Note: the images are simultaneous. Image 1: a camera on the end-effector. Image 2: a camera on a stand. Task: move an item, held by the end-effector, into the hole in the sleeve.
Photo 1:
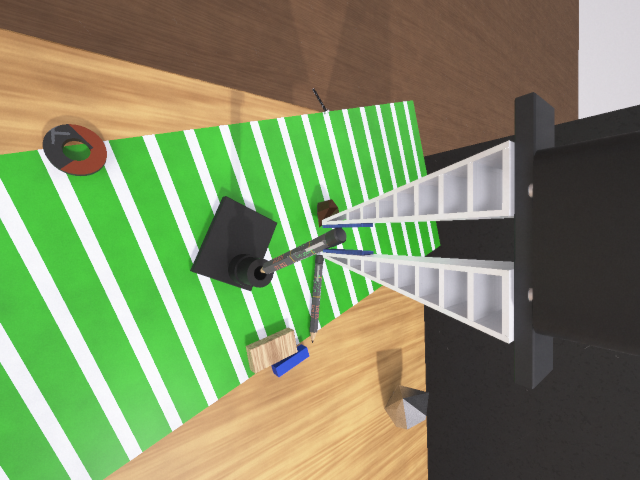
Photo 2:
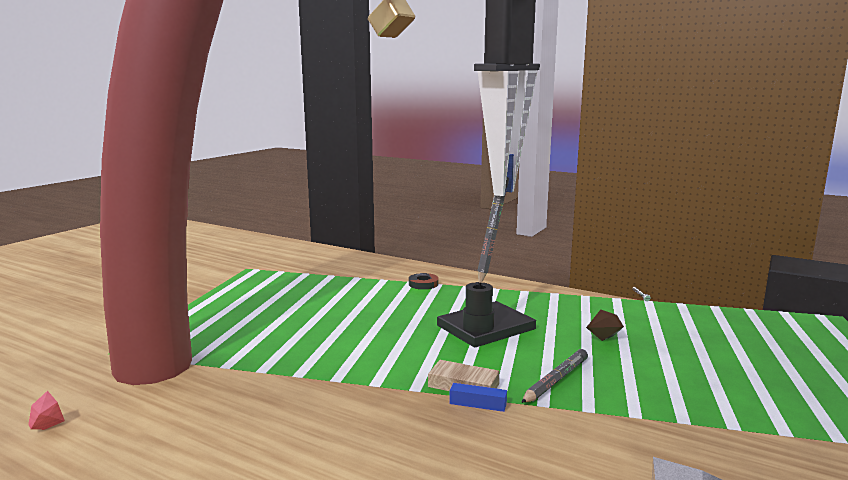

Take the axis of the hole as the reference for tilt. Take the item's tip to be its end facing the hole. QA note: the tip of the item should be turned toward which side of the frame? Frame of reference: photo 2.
Right
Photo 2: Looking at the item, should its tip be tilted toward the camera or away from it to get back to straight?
away
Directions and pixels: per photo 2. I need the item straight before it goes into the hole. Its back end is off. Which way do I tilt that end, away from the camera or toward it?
Toward the camera.
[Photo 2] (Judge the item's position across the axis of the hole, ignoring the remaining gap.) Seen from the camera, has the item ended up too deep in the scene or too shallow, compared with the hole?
Too deep
